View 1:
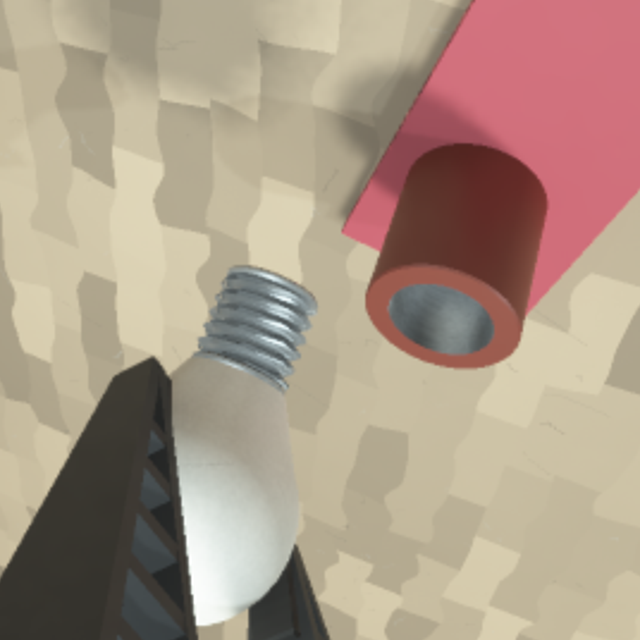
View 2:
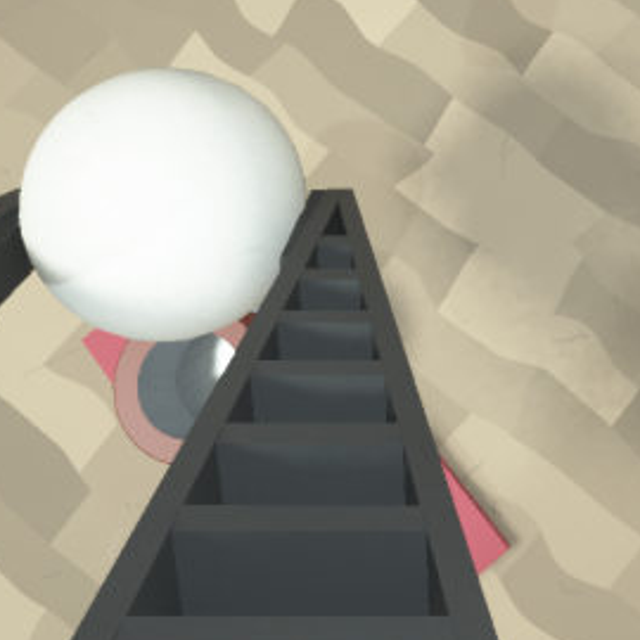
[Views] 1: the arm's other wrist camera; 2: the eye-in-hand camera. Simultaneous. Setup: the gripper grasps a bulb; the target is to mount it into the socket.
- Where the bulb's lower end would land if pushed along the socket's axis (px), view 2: [328, 280]
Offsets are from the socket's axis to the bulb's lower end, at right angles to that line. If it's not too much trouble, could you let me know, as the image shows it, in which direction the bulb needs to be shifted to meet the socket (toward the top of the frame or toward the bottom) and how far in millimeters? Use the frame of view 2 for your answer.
Toward the bottom of the frame, 15.0 mm
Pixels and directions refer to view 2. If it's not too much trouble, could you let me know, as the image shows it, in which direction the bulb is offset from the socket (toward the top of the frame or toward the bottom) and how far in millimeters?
Toward the top of the frame, 15.0 mm
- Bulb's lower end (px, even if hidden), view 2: [312, 279]
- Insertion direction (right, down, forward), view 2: [0.07, 0.18, 0.98]
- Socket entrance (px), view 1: [440, 320]
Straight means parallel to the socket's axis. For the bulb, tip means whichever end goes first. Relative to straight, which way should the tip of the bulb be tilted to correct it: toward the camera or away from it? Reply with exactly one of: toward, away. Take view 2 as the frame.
away
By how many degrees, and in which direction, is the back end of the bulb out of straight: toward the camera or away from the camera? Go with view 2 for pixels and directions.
14°, away from the camera
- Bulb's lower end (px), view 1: [273, 286]
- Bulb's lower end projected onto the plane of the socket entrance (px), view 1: [292, 242]
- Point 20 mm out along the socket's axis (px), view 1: [413, 414]
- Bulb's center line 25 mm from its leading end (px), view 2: [224, 232]
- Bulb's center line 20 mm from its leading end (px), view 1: [229, 396]
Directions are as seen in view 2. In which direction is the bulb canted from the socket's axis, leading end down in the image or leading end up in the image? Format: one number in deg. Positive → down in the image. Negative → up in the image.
+15
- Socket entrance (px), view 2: [189, 383]
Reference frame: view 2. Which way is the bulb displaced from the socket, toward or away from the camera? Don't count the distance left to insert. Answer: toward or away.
toward
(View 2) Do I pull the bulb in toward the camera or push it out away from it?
Push it out away from the camera, 24.6 mm.
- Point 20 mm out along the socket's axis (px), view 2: [139, 394]
